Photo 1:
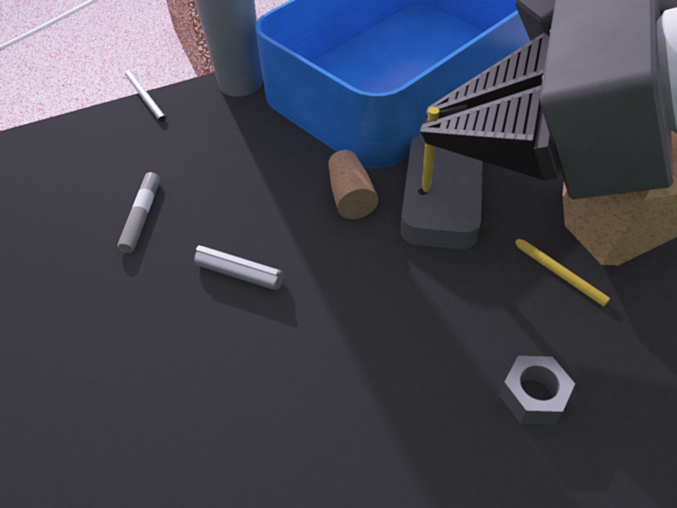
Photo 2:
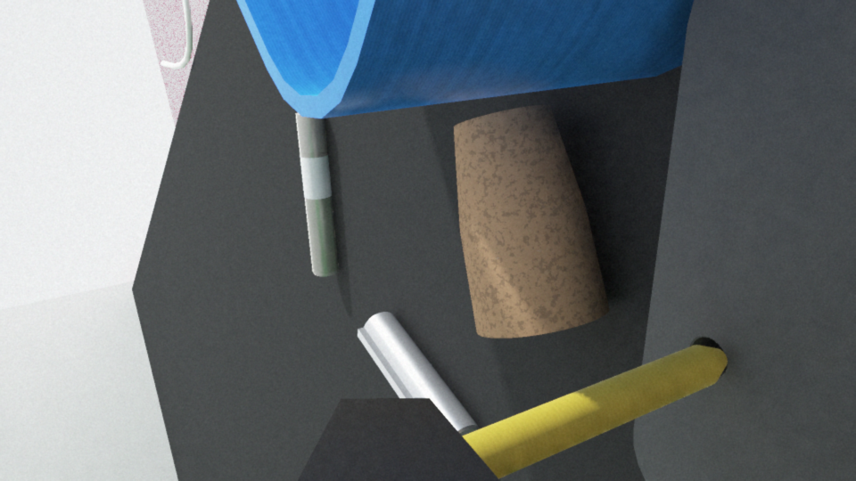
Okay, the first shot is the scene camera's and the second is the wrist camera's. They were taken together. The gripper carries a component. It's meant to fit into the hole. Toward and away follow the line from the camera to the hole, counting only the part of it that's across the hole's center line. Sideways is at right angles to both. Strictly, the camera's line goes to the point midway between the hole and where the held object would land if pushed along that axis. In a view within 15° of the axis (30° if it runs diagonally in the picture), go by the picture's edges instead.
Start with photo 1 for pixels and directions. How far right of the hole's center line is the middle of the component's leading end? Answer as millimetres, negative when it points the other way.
2

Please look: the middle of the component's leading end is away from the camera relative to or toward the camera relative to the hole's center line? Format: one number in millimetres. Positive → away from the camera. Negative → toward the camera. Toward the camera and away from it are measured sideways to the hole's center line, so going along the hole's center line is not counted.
1

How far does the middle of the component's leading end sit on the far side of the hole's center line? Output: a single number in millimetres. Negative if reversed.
1
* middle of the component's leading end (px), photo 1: [426, 190]
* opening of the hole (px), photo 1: [423, 191]
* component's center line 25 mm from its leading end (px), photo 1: [429, 156]
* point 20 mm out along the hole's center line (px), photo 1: [425, 164]
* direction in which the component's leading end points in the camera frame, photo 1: [0.04, 0.63, 0.78]
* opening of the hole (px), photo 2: [707, 357]
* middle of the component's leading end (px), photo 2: [718, 358]
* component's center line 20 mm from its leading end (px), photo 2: [595, 409]
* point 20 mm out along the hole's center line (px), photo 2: [586, 408]
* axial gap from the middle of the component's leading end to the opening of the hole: 0 mm
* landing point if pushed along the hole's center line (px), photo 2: [719, 357]
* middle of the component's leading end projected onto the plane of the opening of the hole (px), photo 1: [426, 190]
